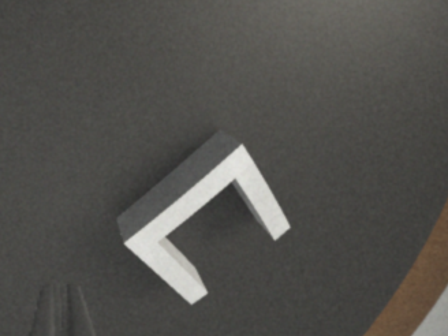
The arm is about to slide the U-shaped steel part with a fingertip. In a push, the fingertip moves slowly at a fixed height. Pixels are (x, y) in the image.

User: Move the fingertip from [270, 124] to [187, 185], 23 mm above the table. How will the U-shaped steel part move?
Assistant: It slides, and turns counterclockwise by about 25° (seen from above).
